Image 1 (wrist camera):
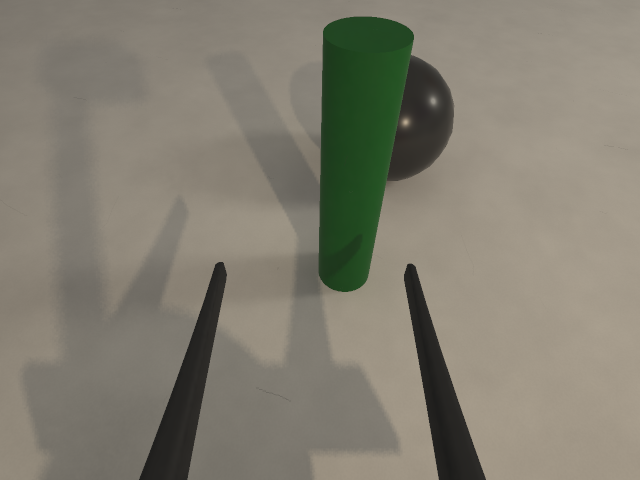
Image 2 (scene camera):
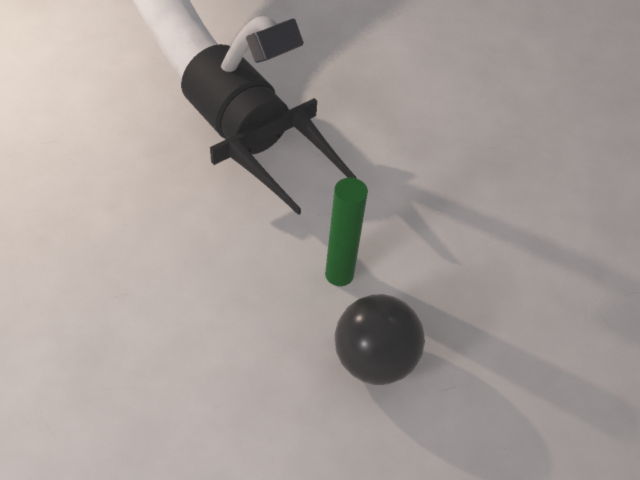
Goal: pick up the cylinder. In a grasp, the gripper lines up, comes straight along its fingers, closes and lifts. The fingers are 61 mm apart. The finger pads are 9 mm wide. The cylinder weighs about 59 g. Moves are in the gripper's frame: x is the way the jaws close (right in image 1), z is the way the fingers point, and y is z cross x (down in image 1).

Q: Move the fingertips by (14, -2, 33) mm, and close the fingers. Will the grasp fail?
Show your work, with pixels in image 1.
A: Open fingertips: (273, 198) and (429, 199)
Their height above the table: 61 mm
Way in: clear.
The fingers overlap it by 3 mm from their tips.
They only catch its edge, so the first finger pushes it aside.
Answer: Yes.
